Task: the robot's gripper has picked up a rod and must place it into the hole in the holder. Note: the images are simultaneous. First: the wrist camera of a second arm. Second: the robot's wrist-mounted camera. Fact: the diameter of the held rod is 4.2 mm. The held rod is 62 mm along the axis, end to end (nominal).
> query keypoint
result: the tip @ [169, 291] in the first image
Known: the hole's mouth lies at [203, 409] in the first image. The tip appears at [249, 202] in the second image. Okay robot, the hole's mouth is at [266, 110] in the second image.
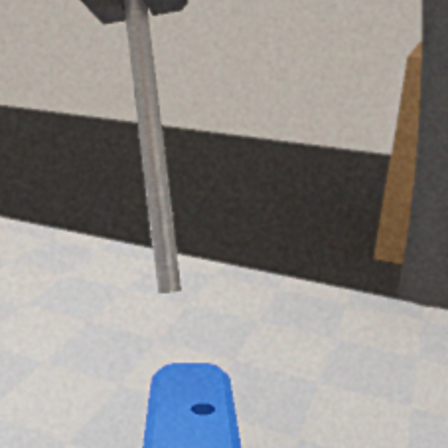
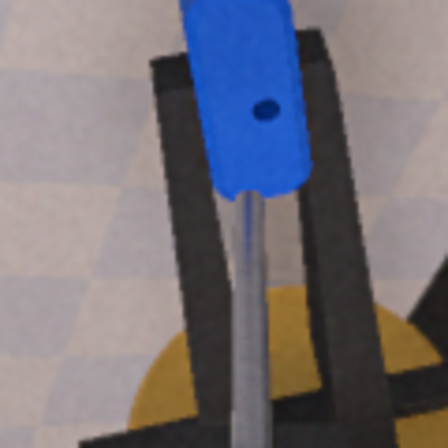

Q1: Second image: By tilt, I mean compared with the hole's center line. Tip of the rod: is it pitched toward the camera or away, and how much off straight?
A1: Away, 12°

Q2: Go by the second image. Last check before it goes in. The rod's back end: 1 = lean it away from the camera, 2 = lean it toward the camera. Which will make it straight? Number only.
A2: 1

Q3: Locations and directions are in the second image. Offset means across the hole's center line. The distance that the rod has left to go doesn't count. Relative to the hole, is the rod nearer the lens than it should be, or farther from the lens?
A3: Nearer

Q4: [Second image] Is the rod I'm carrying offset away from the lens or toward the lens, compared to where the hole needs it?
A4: It's offset toward the lens.

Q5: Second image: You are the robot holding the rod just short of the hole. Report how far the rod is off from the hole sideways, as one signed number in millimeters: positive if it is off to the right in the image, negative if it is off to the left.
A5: -5.9 mm

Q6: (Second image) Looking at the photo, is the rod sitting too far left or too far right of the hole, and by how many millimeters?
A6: Too far left, 5.9 mm

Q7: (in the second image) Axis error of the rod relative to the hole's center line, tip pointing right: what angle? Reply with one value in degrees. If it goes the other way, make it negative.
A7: 6
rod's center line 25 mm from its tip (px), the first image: [153, 151]
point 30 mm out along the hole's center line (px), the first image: [204, 249]
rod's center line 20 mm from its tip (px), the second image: [250, 285]
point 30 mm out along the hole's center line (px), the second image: [303, 241]
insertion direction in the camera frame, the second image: [-0.16, -0.51, 0.84]
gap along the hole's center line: 21.9 mm
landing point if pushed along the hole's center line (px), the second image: [228, 110]
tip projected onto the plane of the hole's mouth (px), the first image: [170, 405]
